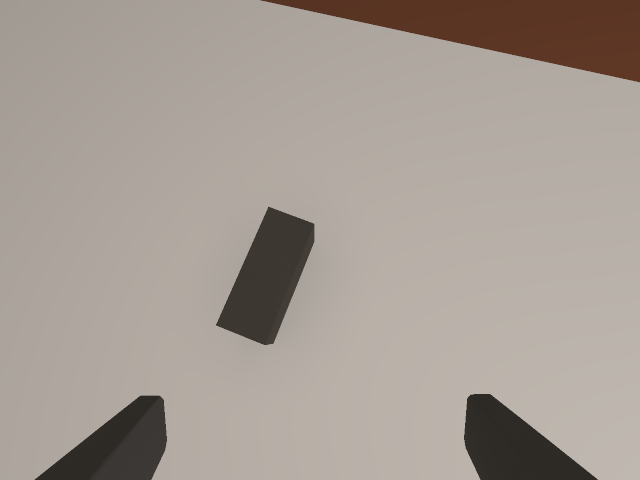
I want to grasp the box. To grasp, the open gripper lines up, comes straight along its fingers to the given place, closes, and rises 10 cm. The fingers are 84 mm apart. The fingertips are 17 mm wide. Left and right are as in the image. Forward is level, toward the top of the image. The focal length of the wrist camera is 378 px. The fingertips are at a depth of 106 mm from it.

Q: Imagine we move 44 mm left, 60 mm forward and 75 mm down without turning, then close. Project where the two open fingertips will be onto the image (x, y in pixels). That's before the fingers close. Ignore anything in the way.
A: [146, 260] and [312, 260]

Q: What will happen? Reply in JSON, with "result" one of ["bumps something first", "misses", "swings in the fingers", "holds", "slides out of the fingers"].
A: {"result": "holds"}

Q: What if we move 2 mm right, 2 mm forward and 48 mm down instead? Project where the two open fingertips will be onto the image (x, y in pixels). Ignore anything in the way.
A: [217, 389] and [424, 388]

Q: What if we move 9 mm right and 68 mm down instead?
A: [243, 387] and [428, 386]

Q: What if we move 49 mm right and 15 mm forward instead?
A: [338, 363] and [626, 362]
